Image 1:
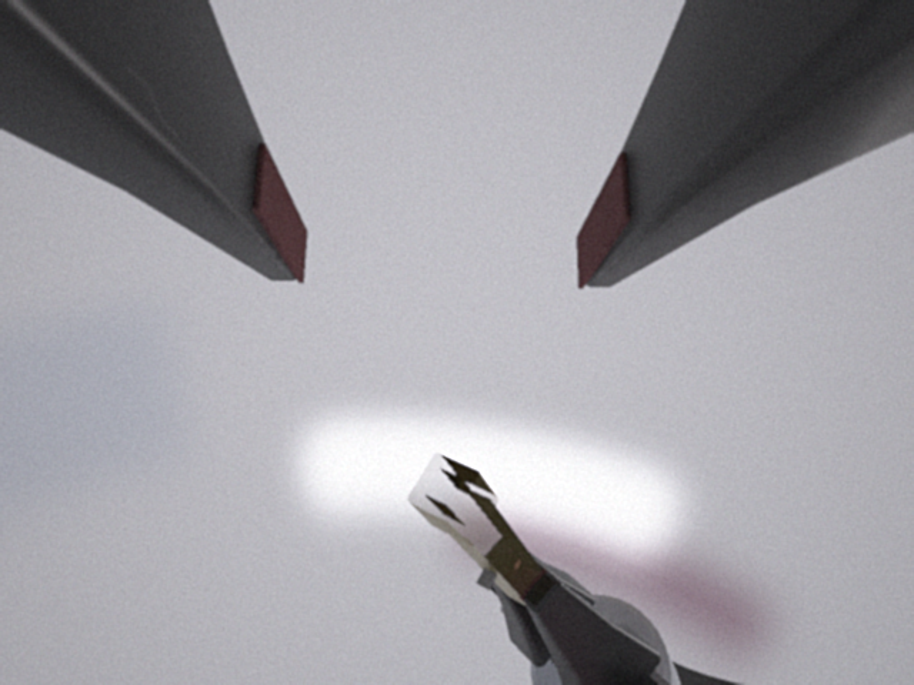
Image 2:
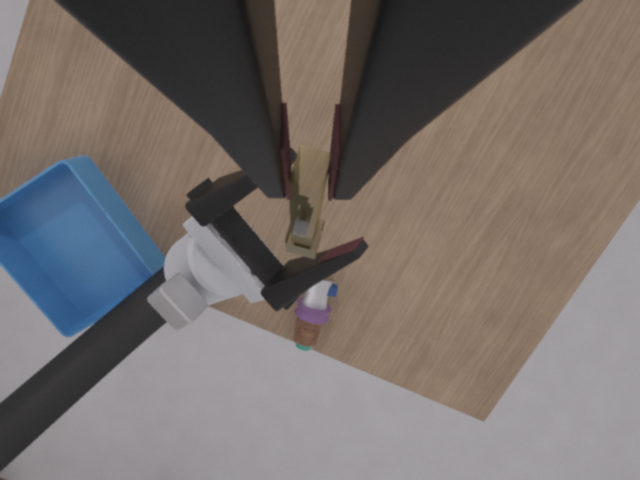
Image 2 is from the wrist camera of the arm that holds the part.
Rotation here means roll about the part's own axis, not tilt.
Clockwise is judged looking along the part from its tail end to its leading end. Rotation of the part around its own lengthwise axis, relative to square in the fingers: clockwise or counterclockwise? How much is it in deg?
Clockwise, 14.4°
